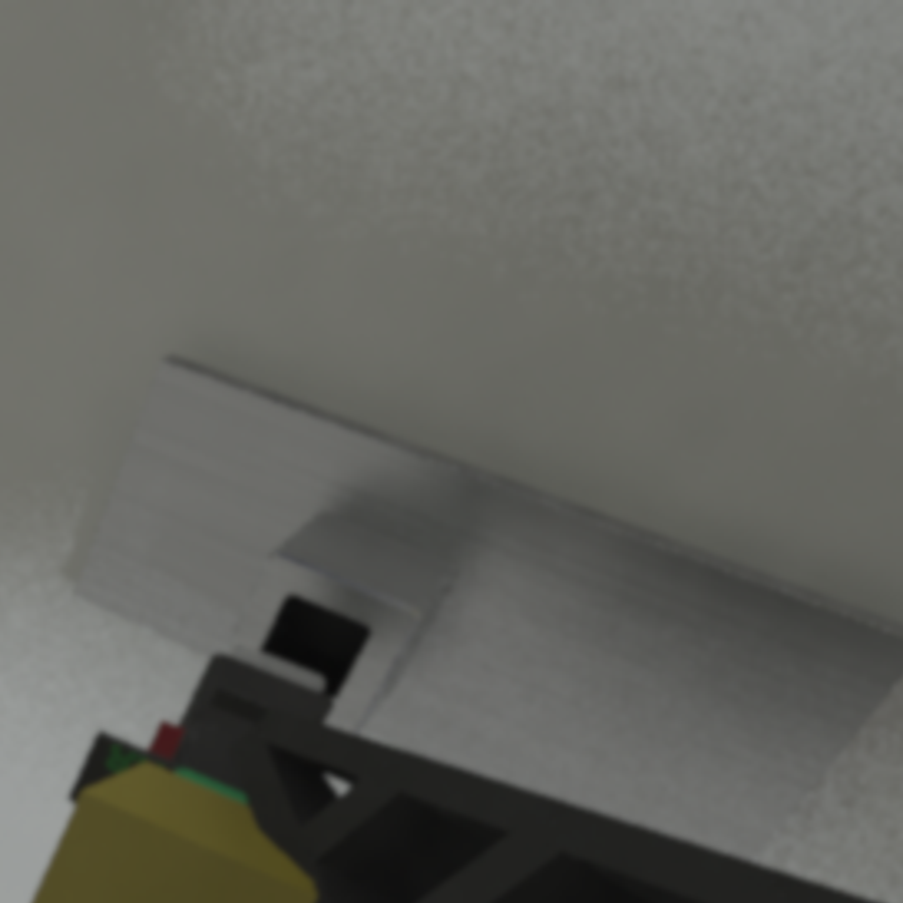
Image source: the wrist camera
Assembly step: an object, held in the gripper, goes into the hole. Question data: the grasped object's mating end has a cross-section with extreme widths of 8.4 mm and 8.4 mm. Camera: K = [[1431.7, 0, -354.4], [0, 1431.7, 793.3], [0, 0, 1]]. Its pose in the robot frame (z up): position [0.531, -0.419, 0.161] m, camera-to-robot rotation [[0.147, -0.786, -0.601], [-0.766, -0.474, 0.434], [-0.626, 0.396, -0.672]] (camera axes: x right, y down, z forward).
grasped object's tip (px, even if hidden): [260, 700]
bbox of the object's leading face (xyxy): [200, 644, 324, 755]
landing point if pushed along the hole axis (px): [311, 647]
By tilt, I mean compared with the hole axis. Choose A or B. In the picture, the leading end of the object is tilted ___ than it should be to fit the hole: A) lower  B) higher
A
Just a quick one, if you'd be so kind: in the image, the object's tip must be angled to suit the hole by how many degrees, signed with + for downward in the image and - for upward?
-8.6°
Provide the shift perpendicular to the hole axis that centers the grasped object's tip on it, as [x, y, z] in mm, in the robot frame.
[0.0, 0.0, 0.0]
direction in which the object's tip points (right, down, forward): [0.48, -0.31, 0.82]
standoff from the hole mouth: 1.49 cm
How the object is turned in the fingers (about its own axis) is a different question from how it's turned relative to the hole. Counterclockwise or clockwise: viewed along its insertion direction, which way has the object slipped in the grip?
It has slipped counterclockwise in the grip.
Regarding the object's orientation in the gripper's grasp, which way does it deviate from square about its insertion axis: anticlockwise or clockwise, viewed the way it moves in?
Anticlockwise
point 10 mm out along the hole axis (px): [278, 681]
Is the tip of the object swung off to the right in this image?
No.
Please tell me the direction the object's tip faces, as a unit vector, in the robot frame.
[-0.18, 0.14, -0.97]
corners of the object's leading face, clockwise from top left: [237, 644], [324, 678], [284, 755], [200, 720]
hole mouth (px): [311, 647]
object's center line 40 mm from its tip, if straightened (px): [76, 892]
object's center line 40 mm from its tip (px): [189, 849]
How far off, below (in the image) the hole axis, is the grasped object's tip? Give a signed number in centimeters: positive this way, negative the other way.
0.00
